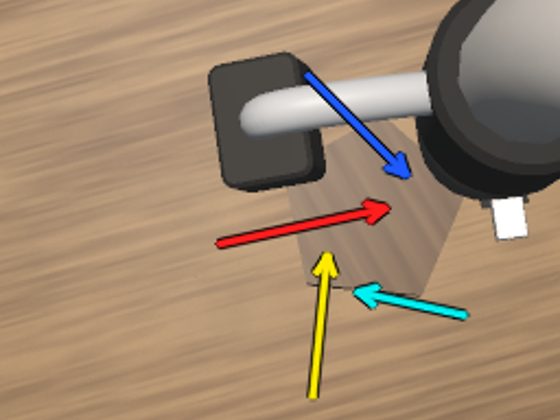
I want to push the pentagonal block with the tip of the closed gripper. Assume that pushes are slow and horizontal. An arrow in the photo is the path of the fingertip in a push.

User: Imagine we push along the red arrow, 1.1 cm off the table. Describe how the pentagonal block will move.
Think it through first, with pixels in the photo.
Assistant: The push goes from [219, 243] to [385, 208].
In the photo, it goes mostly right.
The center of mass is at [371, 212].
The push's line passes through the center of mass.
Pushing right, through the center of mass, slides it with almost no turn.
Answer: It slides along with almost no turn.
